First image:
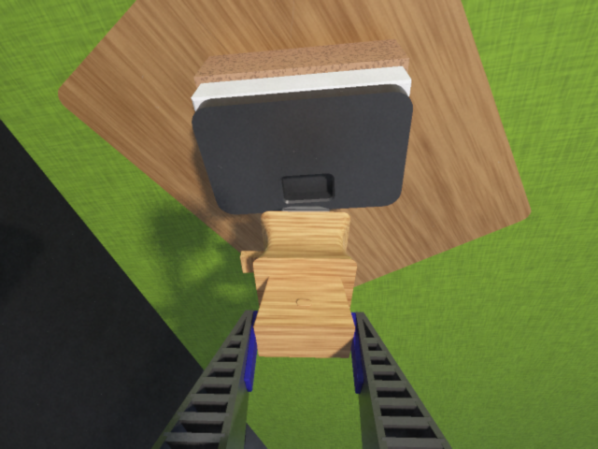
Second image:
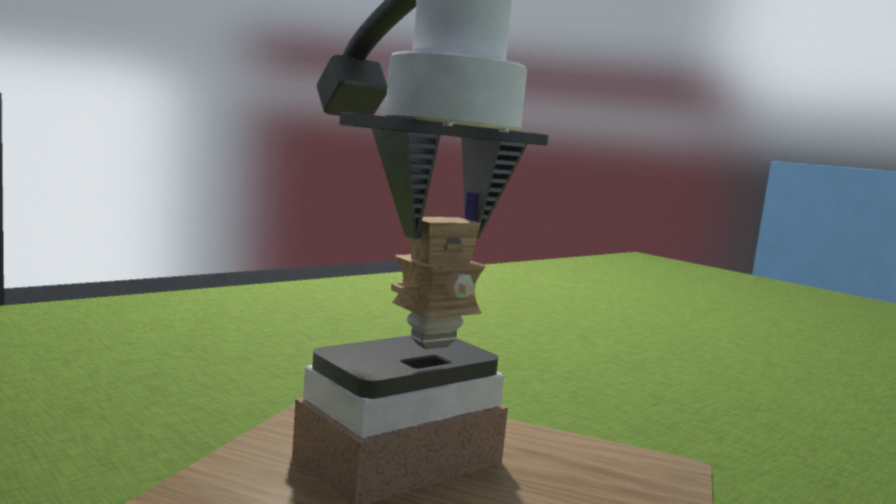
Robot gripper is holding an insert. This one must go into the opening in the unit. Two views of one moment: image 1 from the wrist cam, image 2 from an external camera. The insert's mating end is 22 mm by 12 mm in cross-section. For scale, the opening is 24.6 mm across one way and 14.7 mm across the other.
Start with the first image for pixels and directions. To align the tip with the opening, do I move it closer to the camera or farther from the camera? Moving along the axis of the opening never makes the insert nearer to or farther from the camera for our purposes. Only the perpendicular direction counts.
Closer
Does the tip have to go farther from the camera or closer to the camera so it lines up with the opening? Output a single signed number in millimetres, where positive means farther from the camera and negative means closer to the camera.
-6.2
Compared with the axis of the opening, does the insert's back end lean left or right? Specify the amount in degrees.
0°
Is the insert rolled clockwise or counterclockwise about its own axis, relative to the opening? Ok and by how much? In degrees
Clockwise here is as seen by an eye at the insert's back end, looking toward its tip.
5° clockwise
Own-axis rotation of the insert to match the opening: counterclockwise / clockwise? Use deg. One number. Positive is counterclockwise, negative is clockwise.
5
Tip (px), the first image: [305, 212]
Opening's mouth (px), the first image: [307, 189]
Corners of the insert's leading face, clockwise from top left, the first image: [290, 206], [320, 206], [319, 218], [290, 218]
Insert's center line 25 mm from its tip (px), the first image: [305, 250]
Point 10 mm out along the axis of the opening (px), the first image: [307, 201]
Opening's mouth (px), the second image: [426, 361]
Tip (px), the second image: [432, 346]
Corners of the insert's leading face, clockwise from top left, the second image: [417, 345], [439, 342], [448, 347], [425, 349]
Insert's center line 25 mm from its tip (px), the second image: [437, 299]
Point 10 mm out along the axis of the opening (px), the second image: [427, 343]
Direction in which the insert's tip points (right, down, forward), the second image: [-0.09, 0.98, 0.16]
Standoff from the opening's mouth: 10.4 mm
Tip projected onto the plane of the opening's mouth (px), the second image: [431, 365]
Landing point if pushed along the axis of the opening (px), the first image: [305, 199]
